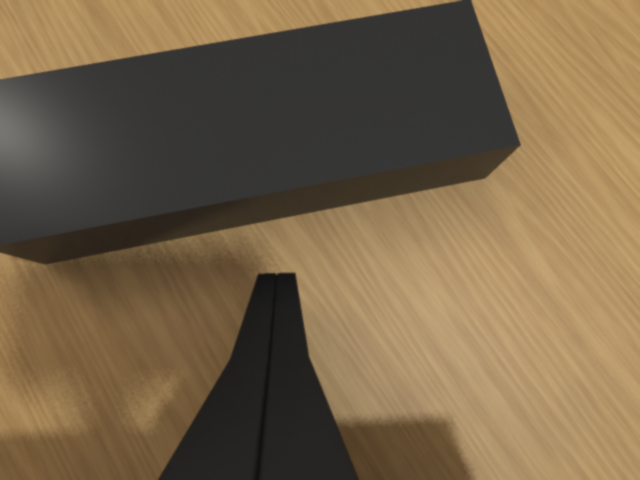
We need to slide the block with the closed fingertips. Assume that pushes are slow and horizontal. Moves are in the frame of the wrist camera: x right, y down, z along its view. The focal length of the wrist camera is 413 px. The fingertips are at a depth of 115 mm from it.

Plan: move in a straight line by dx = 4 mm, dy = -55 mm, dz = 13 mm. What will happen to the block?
It slides, and turns counterclockwise by about 20° (seen from above).

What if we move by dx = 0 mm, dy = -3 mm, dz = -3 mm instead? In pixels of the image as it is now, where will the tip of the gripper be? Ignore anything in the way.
[278, 282]

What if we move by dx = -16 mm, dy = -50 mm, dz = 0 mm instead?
[220, 113]

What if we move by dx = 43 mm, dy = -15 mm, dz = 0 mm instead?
[433, 238]

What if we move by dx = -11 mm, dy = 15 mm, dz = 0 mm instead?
[238, 346]

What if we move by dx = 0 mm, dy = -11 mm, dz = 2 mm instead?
[279, 252]
